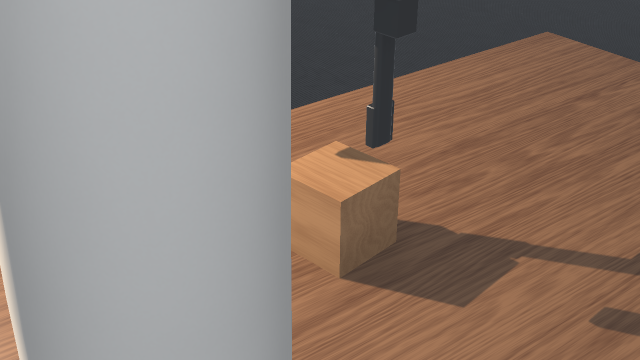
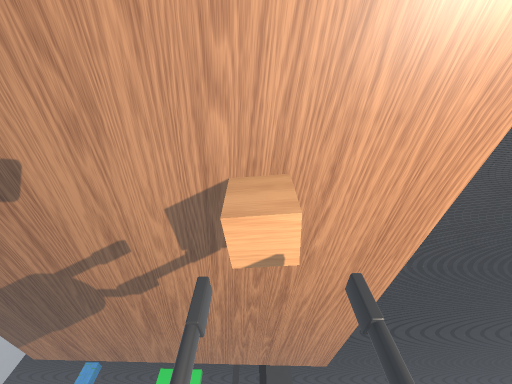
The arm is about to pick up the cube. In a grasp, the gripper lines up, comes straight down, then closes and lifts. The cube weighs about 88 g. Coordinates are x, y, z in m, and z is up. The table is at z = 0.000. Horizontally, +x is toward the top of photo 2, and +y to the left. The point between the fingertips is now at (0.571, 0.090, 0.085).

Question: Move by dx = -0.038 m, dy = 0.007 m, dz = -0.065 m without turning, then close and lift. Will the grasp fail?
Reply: Yes

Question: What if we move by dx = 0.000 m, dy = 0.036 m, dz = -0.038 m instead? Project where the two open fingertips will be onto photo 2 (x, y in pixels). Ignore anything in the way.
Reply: (171, 235) and (277, 232)

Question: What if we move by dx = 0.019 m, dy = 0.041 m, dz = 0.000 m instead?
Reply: (127, 263) and (277, 259)

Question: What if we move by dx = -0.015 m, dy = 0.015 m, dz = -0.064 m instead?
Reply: (209, 225) and (297, 223)
